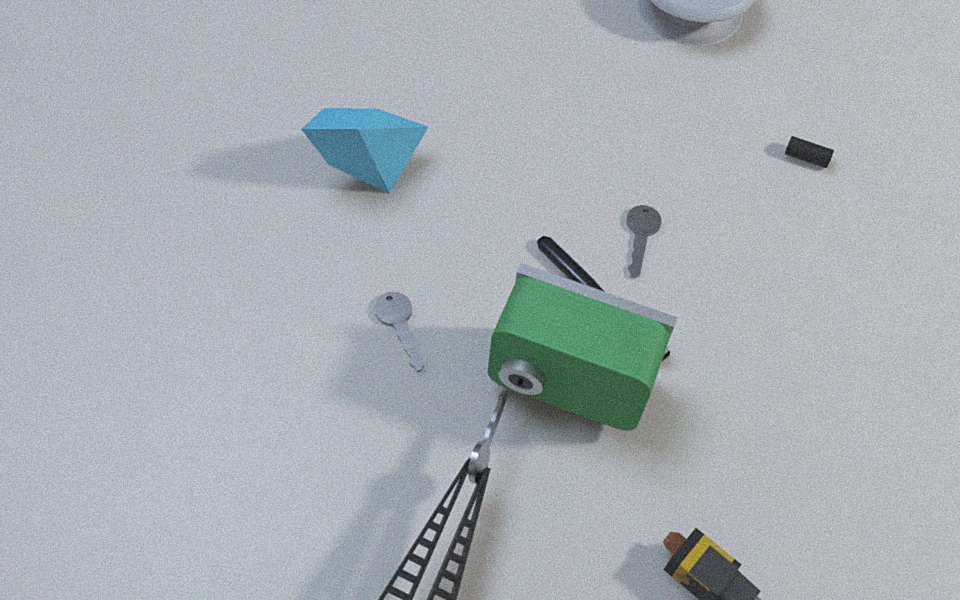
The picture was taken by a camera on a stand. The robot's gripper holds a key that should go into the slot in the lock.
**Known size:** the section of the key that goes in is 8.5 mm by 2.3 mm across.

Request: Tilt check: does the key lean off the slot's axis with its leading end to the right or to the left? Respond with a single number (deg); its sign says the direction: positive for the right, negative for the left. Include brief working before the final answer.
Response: Leading end at (505, 390)
50 mm back along its center line: (475, 472)
If it were straight, that would be at (471, 470)
The difference has a component of 4.7 px to the right
At about 1.94 px/mm, that's 4.7 / 1.94 = 2.4 mm
Its rear end leans asin(2.4 / 50) = 3° that way, so its leading end points to the left
Final answer: -3
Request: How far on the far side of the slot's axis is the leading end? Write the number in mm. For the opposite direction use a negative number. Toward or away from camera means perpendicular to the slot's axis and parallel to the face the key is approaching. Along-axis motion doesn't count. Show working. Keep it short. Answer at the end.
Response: Leading end at (505, 390), slot at (520, 381)
Gap along the axis ≈ 5.5 mm
Pushed straight in, it lands at (508, 382)
Its miss has a component of 4.8 px further from the camera
Scale that way ≈ 0.83 px/mm
Offset = 4.8 / 0.83 = 5.8 mm
Final answer: +5.8
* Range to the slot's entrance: 56.5 cm
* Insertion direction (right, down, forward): [0.36, -0.79, 0.50]
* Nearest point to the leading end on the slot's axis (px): (516, 390)
